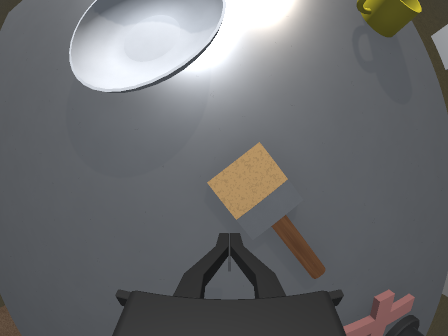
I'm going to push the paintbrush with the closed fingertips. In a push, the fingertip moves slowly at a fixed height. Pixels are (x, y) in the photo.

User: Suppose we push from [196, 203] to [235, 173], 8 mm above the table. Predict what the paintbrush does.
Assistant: It slides, and turns clockwise by about 20° (seen from above).
